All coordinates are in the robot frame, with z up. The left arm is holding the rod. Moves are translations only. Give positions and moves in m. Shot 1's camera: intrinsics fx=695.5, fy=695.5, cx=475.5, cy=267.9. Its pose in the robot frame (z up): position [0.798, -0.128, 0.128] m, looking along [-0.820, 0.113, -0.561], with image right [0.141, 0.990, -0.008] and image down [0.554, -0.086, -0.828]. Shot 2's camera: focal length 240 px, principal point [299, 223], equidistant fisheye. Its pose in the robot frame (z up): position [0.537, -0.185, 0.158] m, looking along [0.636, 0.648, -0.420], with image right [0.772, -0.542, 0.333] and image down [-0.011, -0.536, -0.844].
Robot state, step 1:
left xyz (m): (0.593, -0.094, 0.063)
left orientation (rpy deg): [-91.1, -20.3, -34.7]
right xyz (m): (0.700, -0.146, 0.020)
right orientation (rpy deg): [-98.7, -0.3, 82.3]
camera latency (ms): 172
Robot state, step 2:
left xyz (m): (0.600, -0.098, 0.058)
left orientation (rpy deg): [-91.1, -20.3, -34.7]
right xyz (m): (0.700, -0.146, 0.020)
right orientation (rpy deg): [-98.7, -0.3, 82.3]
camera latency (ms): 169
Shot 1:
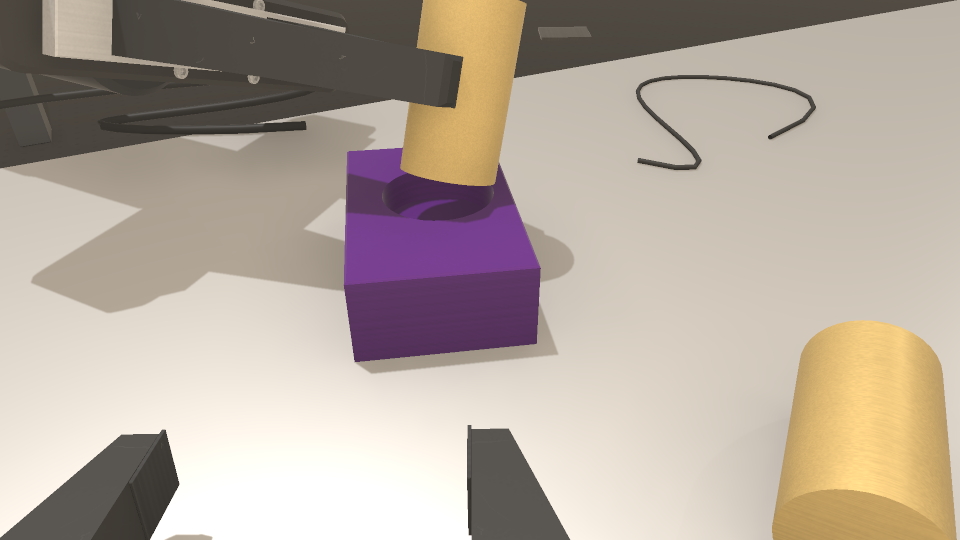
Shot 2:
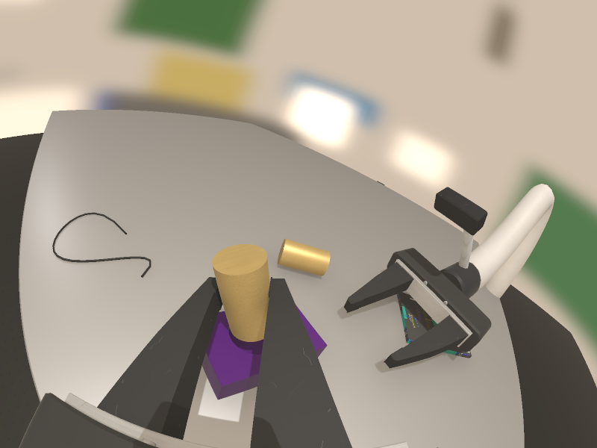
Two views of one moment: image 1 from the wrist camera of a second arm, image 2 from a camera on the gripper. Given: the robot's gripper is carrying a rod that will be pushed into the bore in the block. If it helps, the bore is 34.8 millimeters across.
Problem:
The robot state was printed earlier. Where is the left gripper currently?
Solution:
(0.600, -0.098, 0.058)
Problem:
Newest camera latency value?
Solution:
169 ms
